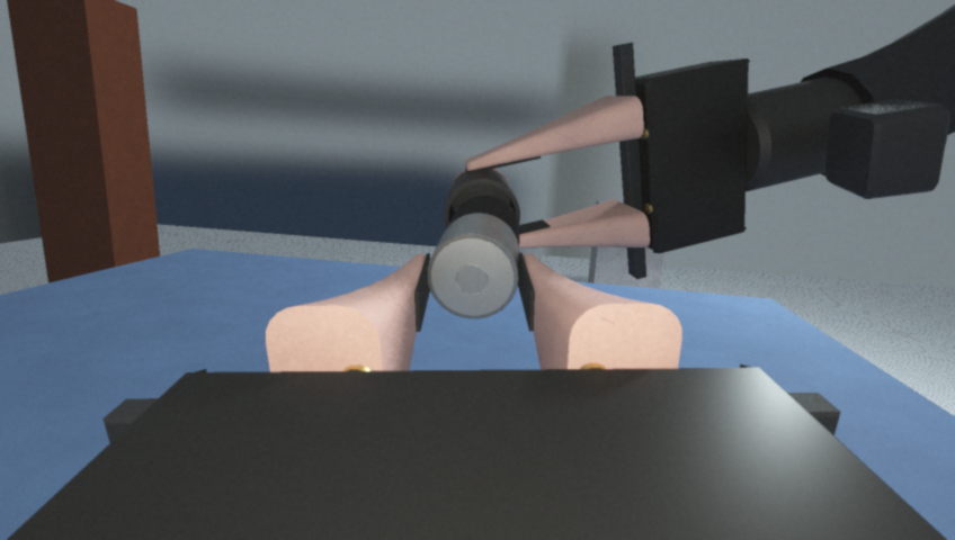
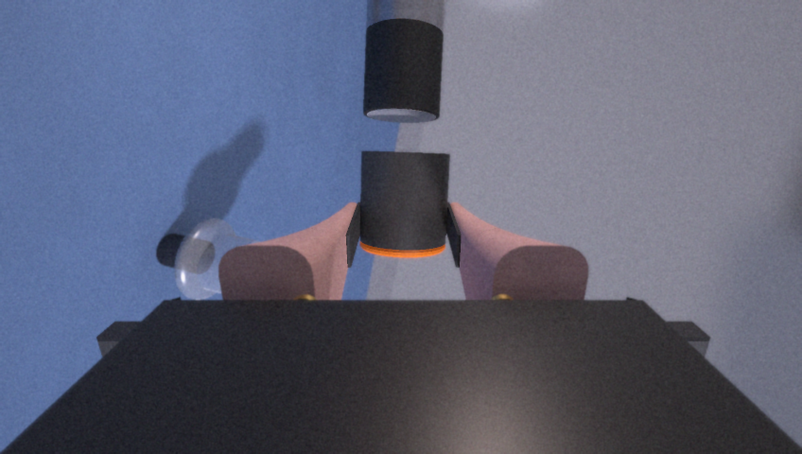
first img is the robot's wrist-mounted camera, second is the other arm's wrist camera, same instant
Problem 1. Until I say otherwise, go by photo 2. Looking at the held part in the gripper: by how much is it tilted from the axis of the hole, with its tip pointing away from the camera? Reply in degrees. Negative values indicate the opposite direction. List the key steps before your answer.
Tip at (401, 116)
30 mm back along its center line: (405, 25)
If it were straight, that would be at (404, 22)
The difference has a component of 2.8 px away from the camera
At about 0.98 px/mm, that's 2.8 / 0.98 = 2.9 mm
Its rear end leans asin(2.9 / 30) = 6° that way, so its tip points toward the camera
Answer: -6
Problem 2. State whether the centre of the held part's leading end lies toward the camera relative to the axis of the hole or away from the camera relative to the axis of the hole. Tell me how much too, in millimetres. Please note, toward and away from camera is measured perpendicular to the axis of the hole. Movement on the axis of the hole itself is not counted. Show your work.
Photo 2: tip at (401, 116), hole at (405, 152)
Photo 1: tip at (485, 229), hole at (482, 216)
Let g be the gap along the axis, d the offset away from photo 2's camera, and s the offset to the right in photo 2
s ≈ -1.9 mm
In photo 2 it looks 11.9 mm out along the axis: 1.0 g - 0.01 d = 11.9
In photo 1 it looks 0.8 mm across the axis (right is positive): -0.99 d - 0.11 s = 0.8
Solving: g = 11.9 mm, d = -0.6 mm
Answer: toward, 0.6 mm
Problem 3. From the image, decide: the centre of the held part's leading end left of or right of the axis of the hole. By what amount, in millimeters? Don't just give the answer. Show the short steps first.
Tip at (401, 116), hole at (405, 152)
Gap along the axis ≈ 11.9 mm
Pushed straight in, it lands at (400, 152)
Its miss has a component of 5.6 px left
Scale that way ≈ 2.91 px/mm
Offset = 5.6 / 2.91 = 1.9 mm
Answer: left, 1.9 mm
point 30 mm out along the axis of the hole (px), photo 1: (483, 238)
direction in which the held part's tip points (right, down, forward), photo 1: [0.08, -0.34, 0.94]
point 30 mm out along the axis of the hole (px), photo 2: (408, 61)
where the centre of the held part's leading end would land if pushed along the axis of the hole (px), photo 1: (484, 221)
